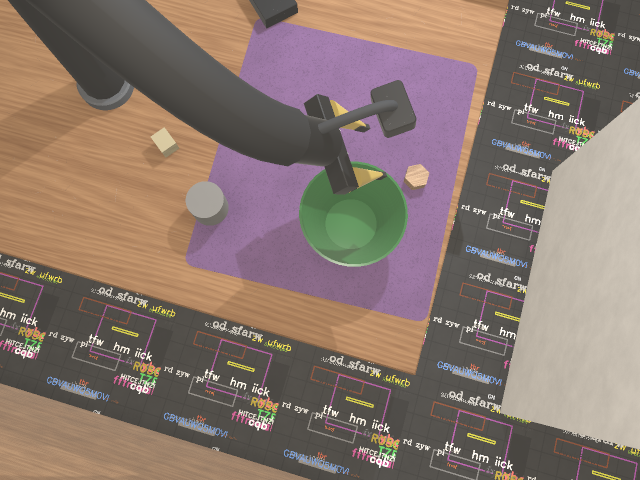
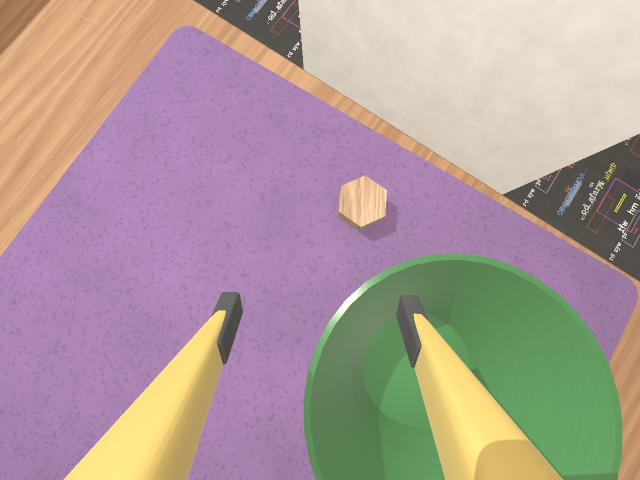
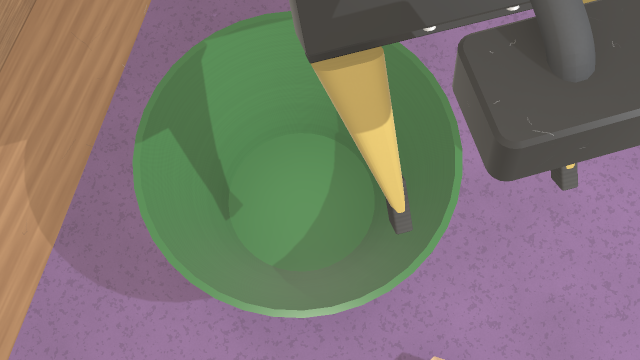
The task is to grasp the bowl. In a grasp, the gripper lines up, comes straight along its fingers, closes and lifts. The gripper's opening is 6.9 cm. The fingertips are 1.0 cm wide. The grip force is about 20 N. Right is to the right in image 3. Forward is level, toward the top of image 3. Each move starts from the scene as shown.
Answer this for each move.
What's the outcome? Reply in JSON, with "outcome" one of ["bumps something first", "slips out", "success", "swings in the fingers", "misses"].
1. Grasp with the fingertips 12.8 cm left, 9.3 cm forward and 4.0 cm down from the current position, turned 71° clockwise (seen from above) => {"outcome": "swings in the fingers"}
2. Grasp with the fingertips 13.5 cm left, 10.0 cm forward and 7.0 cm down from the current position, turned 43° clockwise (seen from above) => {"outcome": "bumps something first"}
